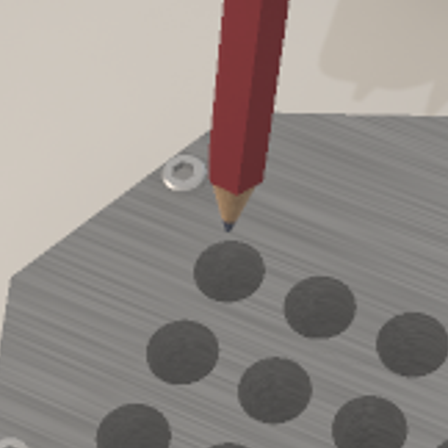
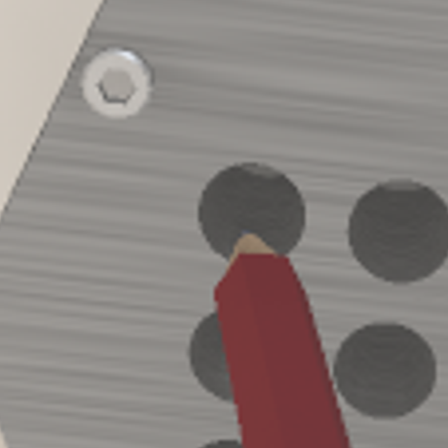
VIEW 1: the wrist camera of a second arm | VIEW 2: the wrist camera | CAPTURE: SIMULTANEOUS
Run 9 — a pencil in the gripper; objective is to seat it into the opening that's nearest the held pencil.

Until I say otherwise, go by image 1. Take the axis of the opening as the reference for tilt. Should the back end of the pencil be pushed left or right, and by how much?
Left, 8°
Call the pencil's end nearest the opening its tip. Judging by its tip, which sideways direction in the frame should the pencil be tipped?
Right
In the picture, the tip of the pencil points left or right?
left
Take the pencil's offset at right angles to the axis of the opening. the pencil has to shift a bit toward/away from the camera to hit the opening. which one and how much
toward, 1.2 mm
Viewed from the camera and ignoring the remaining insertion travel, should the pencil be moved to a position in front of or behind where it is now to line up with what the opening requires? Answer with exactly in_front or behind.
in_front
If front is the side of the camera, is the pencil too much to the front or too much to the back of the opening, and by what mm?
Too much to the back, 1.2 mm.
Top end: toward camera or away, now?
toward
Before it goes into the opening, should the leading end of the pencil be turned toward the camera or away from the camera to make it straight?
toward
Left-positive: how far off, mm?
-0.7 mm
